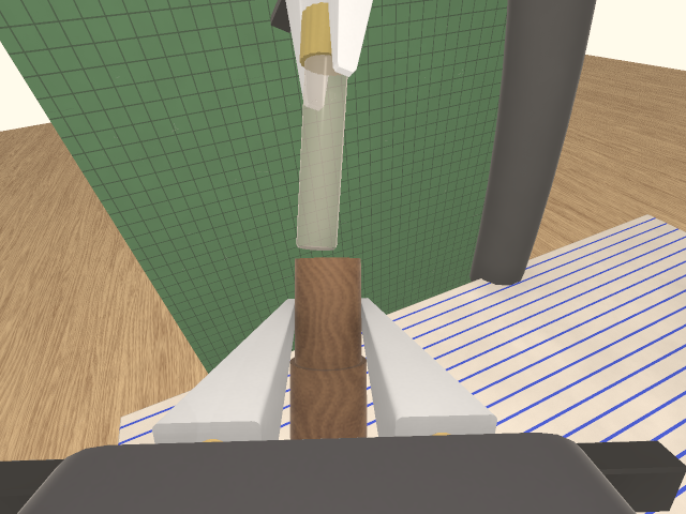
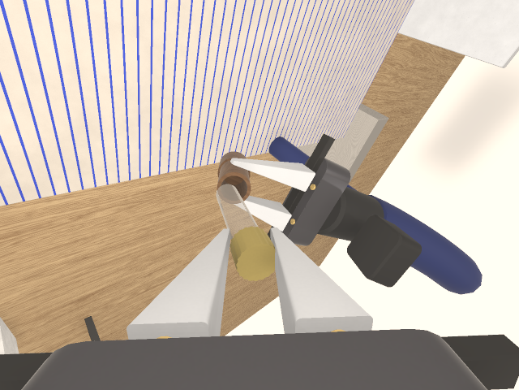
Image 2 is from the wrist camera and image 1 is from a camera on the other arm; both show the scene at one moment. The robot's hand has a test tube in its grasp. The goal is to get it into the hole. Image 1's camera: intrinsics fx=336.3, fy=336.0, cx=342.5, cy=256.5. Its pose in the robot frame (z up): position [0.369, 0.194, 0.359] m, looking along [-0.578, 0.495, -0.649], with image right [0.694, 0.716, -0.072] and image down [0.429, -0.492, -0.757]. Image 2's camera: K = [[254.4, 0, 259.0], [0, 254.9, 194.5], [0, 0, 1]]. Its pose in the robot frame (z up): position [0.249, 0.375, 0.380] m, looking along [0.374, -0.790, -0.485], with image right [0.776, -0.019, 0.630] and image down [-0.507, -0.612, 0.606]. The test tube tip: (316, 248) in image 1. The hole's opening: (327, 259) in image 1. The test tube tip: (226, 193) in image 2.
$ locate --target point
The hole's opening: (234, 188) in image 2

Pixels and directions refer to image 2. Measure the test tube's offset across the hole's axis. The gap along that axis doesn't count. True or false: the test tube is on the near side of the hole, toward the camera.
False
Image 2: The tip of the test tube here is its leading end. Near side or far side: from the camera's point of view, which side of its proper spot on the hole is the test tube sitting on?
Far side
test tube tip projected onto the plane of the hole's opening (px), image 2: (226, 191)
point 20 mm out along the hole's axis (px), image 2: (234, 200)
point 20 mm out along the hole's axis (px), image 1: (327, 200)
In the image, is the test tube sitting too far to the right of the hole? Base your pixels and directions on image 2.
No
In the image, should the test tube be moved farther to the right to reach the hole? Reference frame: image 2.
Yes
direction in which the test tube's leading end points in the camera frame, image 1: [-0.07, 0.99, 0.13]
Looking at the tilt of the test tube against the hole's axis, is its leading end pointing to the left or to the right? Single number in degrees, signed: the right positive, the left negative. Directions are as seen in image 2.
-11
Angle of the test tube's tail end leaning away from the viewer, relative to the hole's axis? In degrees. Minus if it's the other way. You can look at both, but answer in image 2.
0
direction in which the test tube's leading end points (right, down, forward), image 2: [-0.28, -0.37, 0.89]
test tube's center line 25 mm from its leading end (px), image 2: (234, 210)
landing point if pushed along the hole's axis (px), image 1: (316, 259)
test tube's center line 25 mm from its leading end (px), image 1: (320, 174)
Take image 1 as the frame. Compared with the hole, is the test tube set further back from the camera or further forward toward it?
Further back
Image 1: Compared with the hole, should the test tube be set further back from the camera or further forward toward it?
Further forward
